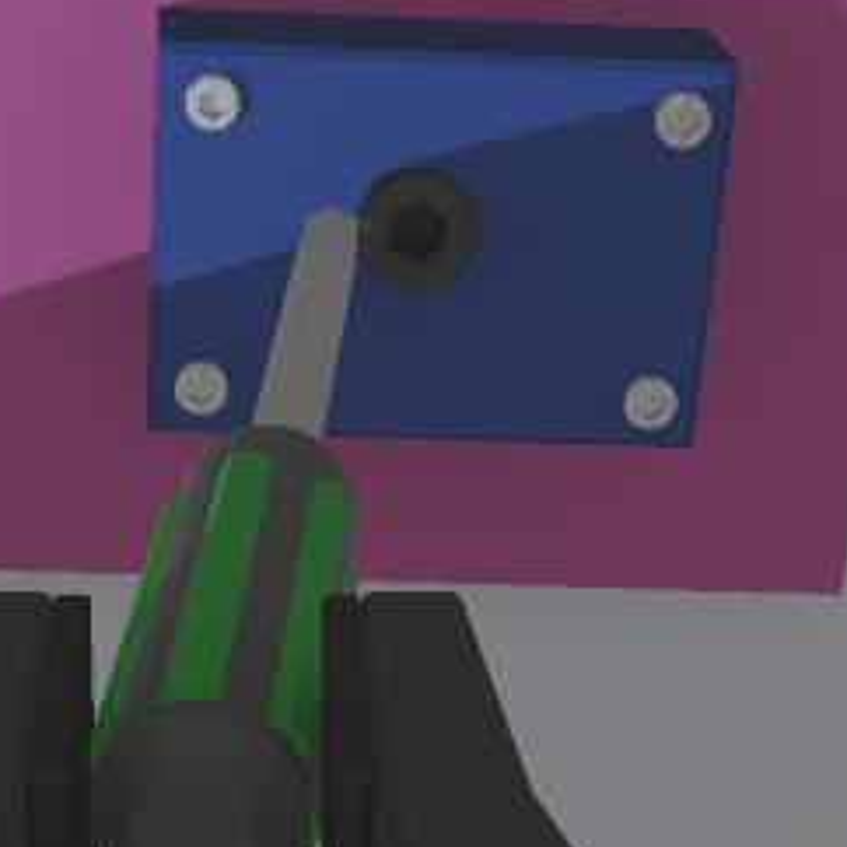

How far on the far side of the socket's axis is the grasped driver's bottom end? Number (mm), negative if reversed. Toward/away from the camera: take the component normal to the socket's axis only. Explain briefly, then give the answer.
Tip at [332, 232], socket at [418, 234]
Gap along the axis ≈ 7.0 mm
Pushed straight in, it lands at [327, 213]
Its miss has a component of 46.5 px closer to the camera
Scale that way ≈ 9.66 px/mm
Offset = 46.5 / 9.66 = 4.8 mm
Answer: -4.8

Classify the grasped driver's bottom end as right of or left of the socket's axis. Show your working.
Tip at [332, 232], socket at [418, 234]
Gap along the axis ≈ 7.0 mm
Pushed straight in, it lands at [327, 213]
Its miss has a component of 80.9 px left
Scale that way ≈ 9.96 px/mm
Offset = 80.9 / 9.96 = 8.1 mm
Answer: Left

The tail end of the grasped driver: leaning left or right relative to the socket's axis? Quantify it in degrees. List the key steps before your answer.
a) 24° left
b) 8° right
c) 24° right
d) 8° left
Tip at [332, 232]
50 mm back along its center line: [290, 416]
If it were straight, that would be at [370, 397]
The difference has a component of 83.0 px left
At about 12.34 px/mm, that's 83.0 / 12.34 = 6.7 mm
Its tail end leans asin(6.7 / 50) = 8° that way, so its tip points right
Answer: d
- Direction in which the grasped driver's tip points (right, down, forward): [0.09, -0.46, 0.88]
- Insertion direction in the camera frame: [-0.04, -0.43, 0.90]
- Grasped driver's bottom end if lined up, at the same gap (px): [424, 253]
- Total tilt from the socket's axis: 8°
